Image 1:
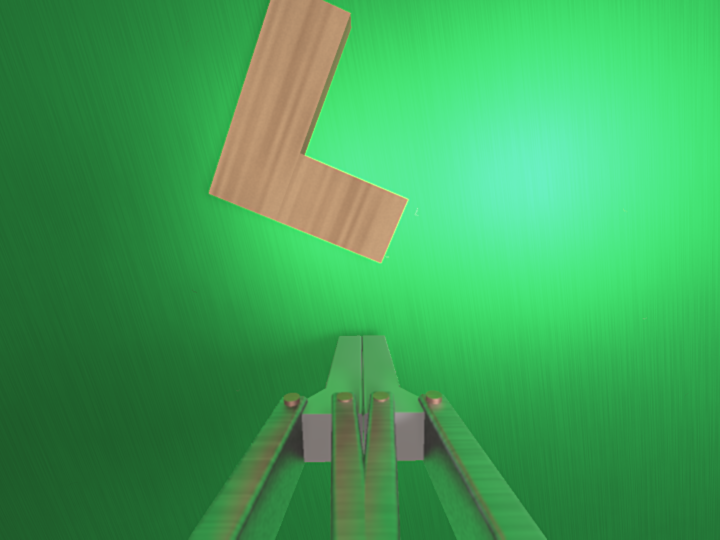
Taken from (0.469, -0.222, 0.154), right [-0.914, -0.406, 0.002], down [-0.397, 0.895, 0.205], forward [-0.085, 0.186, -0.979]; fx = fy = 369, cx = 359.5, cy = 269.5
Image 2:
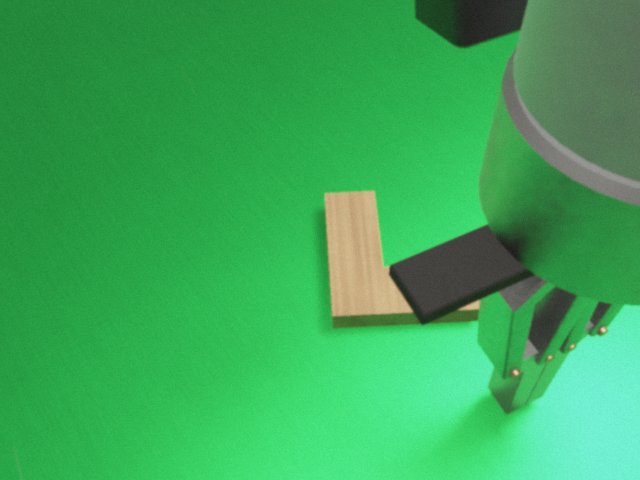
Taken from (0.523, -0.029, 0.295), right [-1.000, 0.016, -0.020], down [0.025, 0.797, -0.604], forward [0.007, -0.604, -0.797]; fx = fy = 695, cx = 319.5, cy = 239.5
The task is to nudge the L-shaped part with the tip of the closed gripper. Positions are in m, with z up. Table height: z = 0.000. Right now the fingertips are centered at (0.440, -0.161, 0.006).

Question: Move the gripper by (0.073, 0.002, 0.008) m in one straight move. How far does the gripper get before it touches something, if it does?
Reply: All the way

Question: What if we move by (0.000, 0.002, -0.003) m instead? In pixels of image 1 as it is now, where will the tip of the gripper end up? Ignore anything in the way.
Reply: (360, 353)

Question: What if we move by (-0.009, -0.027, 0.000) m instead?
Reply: (406, 305)
